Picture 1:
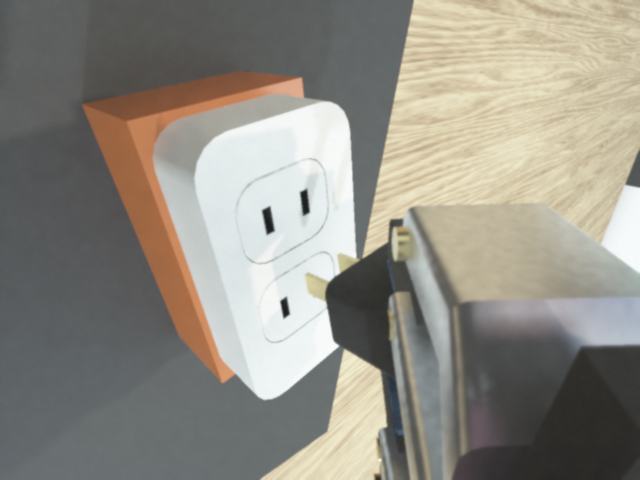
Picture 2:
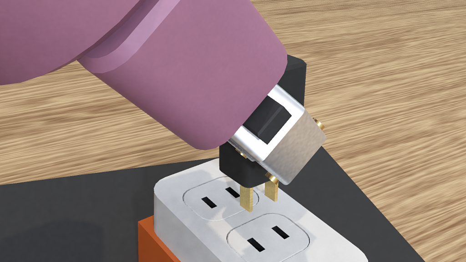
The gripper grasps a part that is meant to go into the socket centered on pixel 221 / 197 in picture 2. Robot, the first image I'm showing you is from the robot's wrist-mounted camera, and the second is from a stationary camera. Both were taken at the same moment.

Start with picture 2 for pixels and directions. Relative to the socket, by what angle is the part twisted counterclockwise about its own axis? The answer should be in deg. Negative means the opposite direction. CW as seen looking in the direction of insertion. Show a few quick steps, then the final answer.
Across its leading end, its midline runs from (244, 209) to (272, 198)
Matched to the socket, that would run from (244, 209) to (271, 197)
So it's rolled about 2° clockwise
Answer: -2
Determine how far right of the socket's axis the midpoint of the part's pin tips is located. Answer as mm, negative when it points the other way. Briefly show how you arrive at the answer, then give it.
Leading end at (258, 203), socket at (221, 197)
Gap along the axis ≈ 7.8 mm
Pushed straight in, it lands at (256, 218)
Its miss has a component of 37.6 px right
Scale that way ≈ 2.41 px/mm
Offset = 37.6 / 2.41 = 15.6 mm
Answer: 15.6
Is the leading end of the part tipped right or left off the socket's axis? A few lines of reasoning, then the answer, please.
Leading end at (258, 203)
10 mm back along its center line: (259, 181)
If it were straight, that would be at (261, 183)
The difference has a component of 2.1 px left
At about 2.58 px/mm, that's 2.1 / 2.58 = 0.8 mm
Its tail end leans asin(0.8 / 10) = 5° that way, so its leading end points right
Answer: Right
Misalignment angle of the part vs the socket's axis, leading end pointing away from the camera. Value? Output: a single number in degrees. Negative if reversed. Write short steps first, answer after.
If it were straight, the part would be seen about 52° from end-on
It's seen about 57° from end-on
Its tail end leans 57 - 52 = 5° away from the camera, so its leading end points towards the camera
Answer: -5
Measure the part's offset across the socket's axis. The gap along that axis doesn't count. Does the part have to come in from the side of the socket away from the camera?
No
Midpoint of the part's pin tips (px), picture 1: (323, 272)
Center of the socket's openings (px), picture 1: (287, 211)
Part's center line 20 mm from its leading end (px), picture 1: (377, 295)
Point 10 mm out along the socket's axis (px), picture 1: (312, 222)
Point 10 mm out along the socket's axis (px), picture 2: (222, 178)
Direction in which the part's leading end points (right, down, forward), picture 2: [0.00, 0.91, 0.42]
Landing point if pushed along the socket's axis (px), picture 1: (305, 262)
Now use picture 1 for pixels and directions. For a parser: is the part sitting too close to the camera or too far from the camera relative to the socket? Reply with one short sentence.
It is too far from the camera.
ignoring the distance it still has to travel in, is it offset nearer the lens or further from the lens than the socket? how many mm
further from the lens, 16.3 mm
